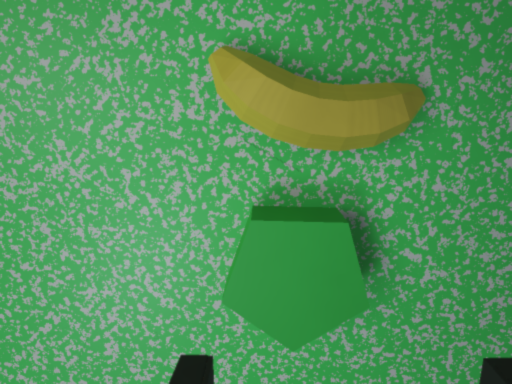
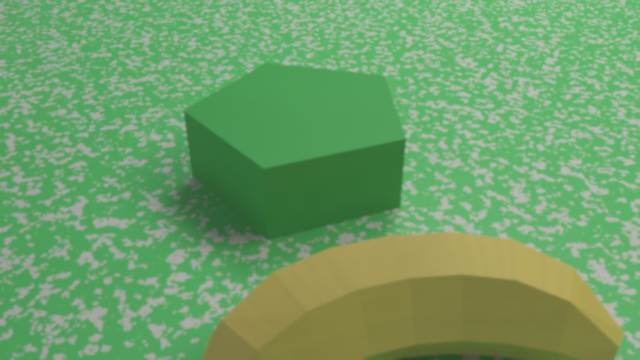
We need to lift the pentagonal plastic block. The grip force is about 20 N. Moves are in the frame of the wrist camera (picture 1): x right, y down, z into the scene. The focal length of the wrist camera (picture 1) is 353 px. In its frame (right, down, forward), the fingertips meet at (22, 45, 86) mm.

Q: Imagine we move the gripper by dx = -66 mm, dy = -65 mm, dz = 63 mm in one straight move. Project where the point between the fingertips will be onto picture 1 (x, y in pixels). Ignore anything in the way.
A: (151, 144)

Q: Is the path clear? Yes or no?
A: Yes
